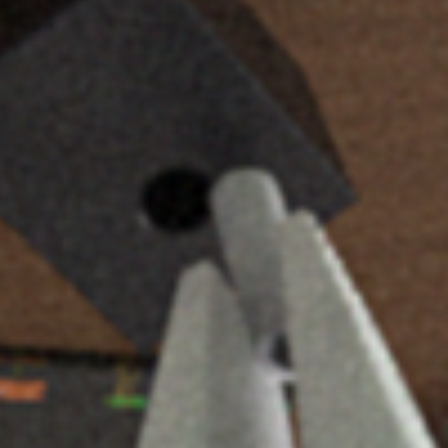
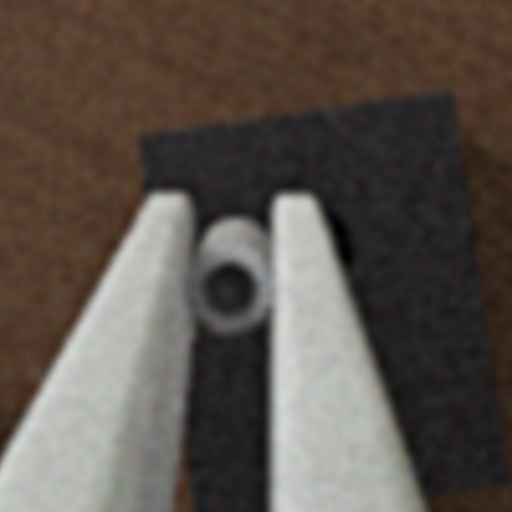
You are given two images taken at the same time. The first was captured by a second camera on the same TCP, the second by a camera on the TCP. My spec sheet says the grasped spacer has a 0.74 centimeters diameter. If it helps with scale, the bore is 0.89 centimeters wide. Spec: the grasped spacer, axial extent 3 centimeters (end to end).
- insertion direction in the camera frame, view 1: [-0.15, -0.55, 0.83]
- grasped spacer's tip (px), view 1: [244, 198]
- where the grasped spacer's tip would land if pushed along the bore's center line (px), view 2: [237, 252]
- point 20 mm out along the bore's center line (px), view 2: [319, 267]
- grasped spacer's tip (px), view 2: [237, 257]
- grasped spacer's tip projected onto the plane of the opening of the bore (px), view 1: [236, 170]
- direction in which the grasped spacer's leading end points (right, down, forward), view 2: [0.01, 0.11, 0.99]
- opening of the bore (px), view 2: [313, 251]
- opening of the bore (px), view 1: [178, 202]
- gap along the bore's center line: 6.3 mm
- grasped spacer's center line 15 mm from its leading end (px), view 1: [267, 269]
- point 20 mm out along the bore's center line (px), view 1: [201, 299]
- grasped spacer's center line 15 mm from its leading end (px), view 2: [233, 271]
